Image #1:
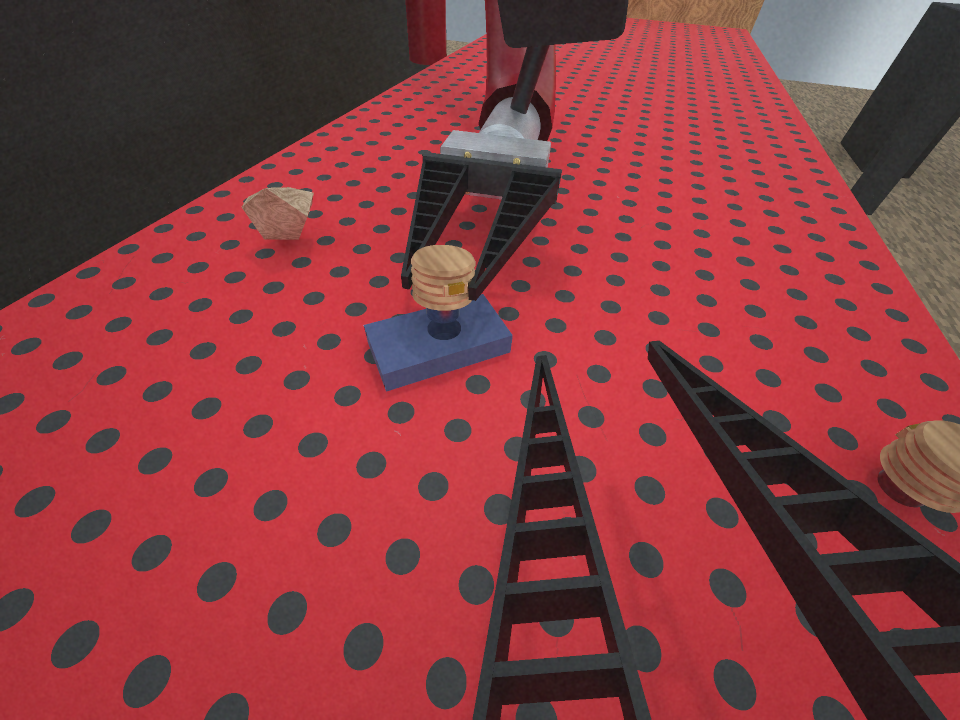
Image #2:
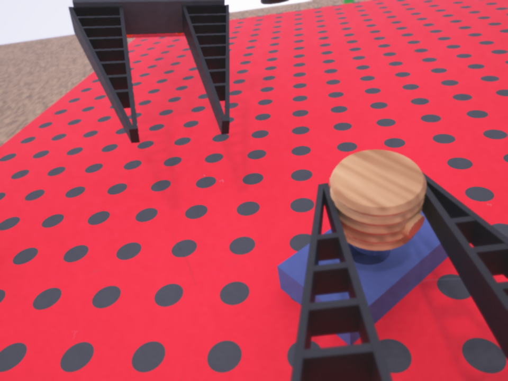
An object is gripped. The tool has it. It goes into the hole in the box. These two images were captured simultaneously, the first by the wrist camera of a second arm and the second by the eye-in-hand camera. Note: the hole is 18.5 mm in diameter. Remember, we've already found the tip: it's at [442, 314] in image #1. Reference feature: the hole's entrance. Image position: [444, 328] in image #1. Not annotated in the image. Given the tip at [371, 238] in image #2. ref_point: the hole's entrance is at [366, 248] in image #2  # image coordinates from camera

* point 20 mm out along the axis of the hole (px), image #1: [443, 299]
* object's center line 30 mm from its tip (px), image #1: [443, 262]
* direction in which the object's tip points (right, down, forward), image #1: [-0.07, 0.77, 0.63]
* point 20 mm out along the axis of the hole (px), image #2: [367, 210]
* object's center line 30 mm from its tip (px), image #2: [376, 182]
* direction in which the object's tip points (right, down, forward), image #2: [0.14, 0.72, 0.68]
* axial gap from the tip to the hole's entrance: 8 mm
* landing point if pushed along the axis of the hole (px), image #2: [371, 252]
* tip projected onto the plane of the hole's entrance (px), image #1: [443, 324]
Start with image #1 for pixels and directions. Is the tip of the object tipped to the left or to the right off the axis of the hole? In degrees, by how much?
left, 3°
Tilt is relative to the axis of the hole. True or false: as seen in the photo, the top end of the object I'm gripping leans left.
False
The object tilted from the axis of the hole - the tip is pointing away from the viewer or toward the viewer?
toward
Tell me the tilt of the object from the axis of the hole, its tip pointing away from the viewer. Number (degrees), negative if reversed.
-8
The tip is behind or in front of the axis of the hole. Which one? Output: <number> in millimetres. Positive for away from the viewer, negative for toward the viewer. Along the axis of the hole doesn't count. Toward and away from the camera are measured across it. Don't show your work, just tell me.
3
